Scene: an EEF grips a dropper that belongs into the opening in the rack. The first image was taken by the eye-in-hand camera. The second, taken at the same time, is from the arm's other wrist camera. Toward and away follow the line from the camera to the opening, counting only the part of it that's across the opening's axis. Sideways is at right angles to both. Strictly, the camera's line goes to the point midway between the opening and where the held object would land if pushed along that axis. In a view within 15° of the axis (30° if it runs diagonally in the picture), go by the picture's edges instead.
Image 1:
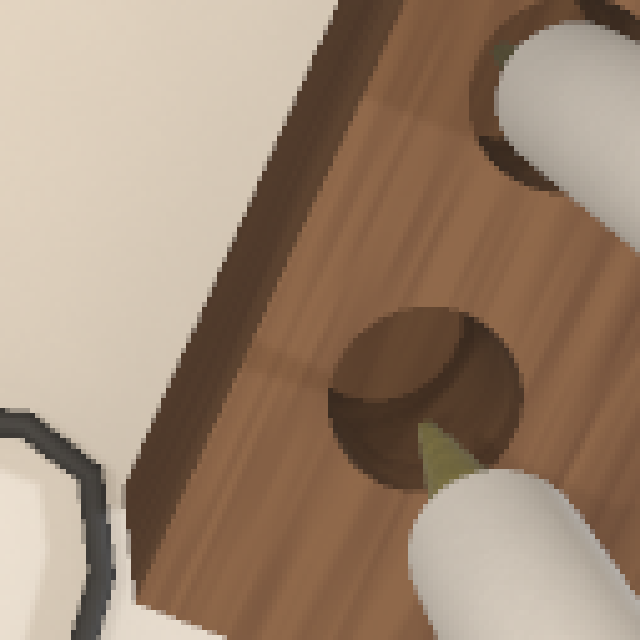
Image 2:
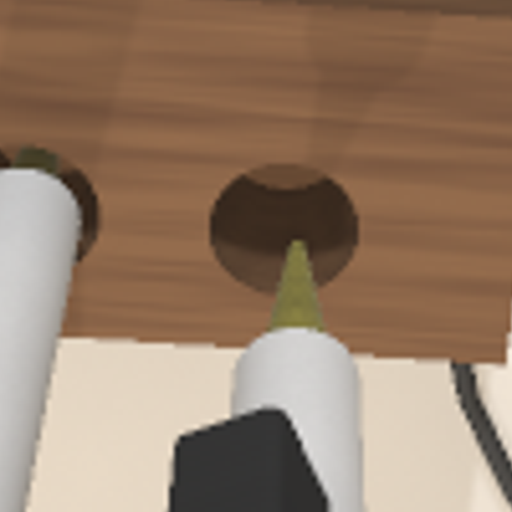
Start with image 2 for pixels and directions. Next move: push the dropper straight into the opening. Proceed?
Yes. It's lined up and straight, so push it straight in.

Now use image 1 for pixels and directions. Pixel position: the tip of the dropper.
(427, 430)

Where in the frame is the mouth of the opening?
(425, 400)

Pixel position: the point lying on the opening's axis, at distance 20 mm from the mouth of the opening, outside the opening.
(482, 497)

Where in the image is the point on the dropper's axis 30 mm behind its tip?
(522, 597)

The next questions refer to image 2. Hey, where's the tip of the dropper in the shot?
(297, 246)

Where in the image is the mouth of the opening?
(284, 230)

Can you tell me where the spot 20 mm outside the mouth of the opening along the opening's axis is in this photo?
(281, 342)

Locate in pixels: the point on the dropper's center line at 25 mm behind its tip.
(296, 394)

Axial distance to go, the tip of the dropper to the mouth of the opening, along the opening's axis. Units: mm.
3 mm

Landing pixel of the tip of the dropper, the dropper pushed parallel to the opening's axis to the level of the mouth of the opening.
(297, 230)

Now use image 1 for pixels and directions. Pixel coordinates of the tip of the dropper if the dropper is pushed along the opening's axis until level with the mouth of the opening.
(419, 416)
